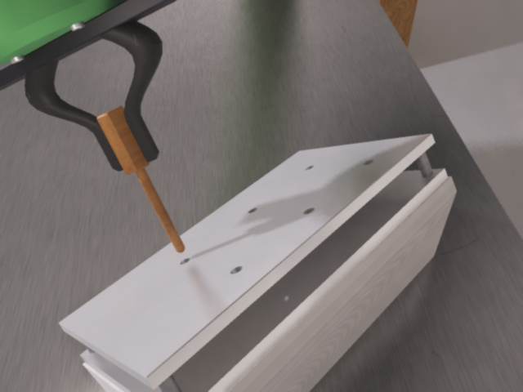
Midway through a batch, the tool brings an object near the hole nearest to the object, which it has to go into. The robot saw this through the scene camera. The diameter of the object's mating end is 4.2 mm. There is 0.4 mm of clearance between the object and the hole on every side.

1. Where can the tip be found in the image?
[182, 252]
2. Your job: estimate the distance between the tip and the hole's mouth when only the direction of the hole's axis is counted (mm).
4
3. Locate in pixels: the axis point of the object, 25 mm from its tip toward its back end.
[156, 201]
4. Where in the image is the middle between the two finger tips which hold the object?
[137, 164]
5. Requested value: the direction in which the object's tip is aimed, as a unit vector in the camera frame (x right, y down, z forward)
[0.39, 0.87, 0.30]
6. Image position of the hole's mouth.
[185, 261]
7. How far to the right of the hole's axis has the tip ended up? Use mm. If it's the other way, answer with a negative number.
1
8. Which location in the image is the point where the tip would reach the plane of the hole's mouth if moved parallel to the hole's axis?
[186, 259]
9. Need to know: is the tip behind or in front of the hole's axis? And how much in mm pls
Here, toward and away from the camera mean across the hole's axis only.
1 mm behind
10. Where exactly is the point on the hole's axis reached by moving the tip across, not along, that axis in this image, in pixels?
[180, 253]
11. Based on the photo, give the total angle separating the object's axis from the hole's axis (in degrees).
2
